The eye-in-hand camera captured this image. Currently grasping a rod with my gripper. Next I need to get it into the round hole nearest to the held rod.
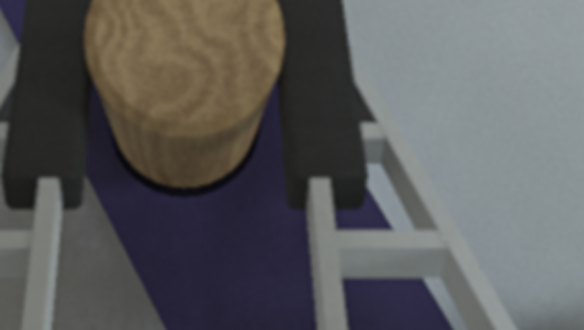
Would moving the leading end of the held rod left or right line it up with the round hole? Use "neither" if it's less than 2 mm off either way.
neither
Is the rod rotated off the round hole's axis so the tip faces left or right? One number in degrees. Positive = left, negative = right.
0
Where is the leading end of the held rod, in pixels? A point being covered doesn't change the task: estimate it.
[184, 113]
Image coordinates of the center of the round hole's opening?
[184, 117]
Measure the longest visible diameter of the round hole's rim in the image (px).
157 px
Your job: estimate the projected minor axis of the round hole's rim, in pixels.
154 px
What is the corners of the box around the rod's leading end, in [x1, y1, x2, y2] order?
[121, 51, 247, 178]
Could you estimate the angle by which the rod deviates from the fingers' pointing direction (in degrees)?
62 deg
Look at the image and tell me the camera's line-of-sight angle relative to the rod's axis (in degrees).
9 deg
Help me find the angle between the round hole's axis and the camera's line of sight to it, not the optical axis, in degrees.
9 deg
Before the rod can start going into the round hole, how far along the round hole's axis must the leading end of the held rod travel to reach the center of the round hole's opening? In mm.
Unclear from nearly end-on: about 0 to 8 mm. A look from the side would help.
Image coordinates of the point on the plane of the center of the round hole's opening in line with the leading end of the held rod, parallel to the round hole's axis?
[184, 118]
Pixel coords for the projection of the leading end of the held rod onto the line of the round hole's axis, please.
[184, 112]
